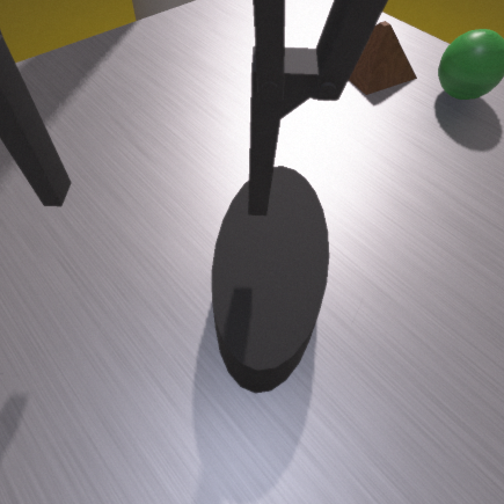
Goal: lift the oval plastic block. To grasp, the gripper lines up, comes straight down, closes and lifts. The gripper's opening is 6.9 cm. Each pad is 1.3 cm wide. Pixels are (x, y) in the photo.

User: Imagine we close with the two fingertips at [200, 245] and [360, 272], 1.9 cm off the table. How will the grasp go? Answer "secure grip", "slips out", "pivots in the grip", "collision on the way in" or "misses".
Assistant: secure grip
